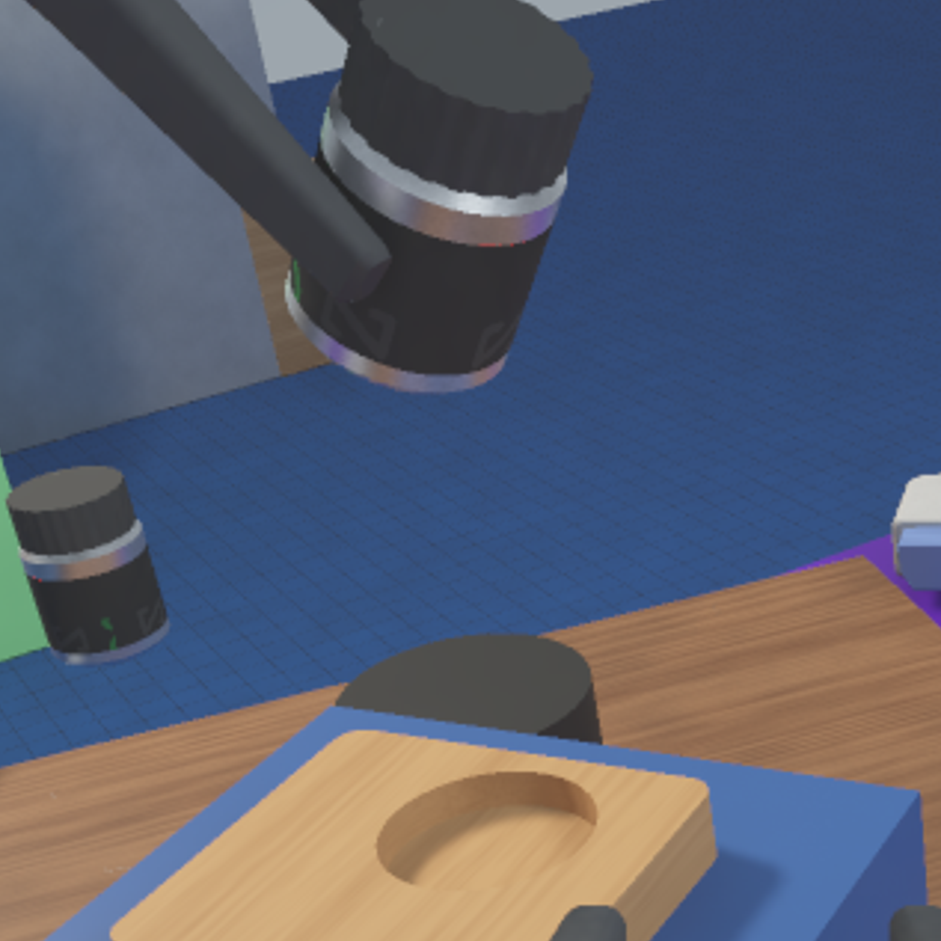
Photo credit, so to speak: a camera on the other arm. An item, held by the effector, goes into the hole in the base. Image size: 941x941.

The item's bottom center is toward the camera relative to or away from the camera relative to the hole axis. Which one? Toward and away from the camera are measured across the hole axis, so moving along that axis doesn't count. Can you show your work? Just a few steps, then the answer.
Bottom at [396, 328], hole at [487, 828]
Gap along the axis ≈ 80.1 mm
Pushed straight in, it lands at [495, 814]
Its miss has a component of 12.4 px away from the camera
Scale that way ≈ 3.14 px/mm
Offset = 12.4 / 3.14 = 3.9 mm
=> away
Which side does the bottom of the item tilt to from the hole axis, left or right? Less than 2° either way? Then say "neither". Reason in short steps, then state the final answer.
Bottom at [396, 328]
30 mm back along its center line: [449, 141]
If it were straight, that would be at [350, 103]
The difference has a component of 88.7 px right
At about 7.73 px/mm, that's 88.7 / 7.73 = 11.5 mm
Its tail end leans asin(11.5 / 30) = 23° that way, so its bottom points left
=> left
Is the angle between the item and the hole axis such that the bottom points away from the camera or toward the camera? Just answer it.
away
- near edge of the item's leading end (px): [394, 389]
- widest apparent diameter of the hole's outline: 225 px
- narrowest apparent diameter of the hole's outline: 113 px
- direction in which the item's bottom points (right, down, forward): [-0.36, 0.61, 0.71]
